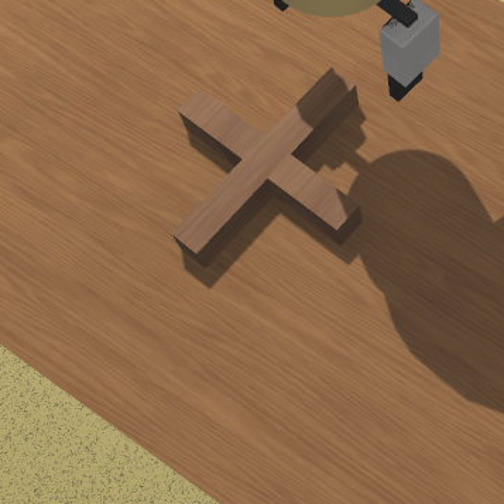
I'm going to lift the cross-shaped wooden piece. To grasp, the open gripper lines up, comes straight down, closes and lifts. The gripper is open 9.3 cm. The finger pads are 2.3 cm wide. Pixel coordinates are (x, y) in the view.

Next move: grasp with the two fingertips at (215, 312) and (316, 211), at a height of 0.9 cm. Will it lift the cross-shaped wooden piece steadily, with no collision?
No.
